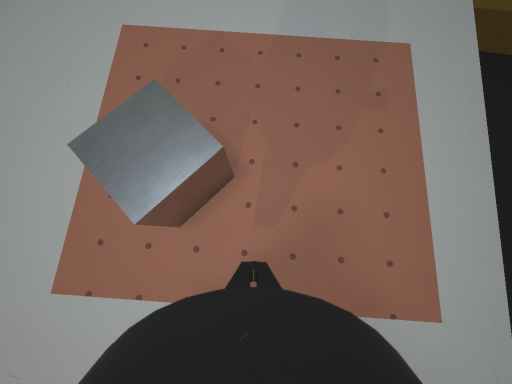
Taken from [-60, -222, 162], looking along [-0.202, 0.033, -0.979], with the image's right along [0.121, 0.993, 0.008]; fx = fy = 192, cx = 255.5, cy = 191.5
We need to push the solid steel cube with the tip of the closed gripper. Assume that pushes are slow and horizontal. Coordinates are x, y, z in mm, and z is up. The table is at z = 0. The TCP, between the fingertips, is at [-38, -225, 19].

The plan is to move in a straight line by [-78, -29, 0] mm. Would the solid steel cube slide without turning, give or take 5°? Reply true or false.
false
